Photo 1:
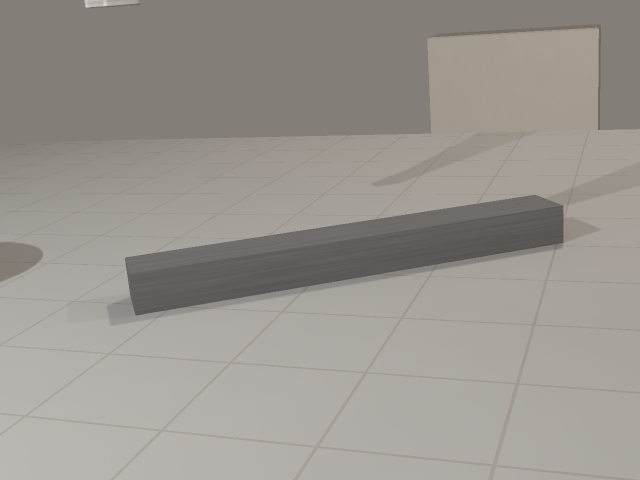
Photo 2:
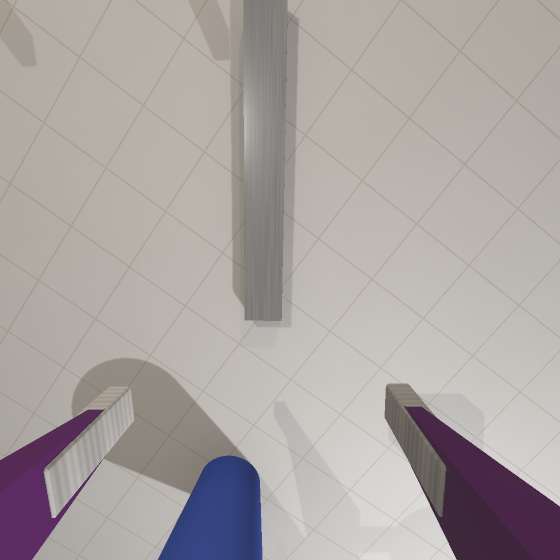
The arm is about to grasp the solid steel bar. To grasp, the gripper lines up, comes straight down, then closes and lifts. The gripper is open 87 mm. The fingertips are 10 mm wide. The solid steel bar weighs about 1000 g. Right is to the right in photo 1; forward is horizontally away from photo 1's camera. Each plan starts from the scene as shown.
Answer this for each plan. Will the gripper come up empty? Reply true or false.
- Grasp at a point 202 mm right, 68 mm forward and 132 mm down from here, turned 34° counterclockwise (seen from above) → true
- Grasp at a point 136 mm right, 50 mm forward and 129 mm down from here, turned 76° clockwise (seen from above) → true
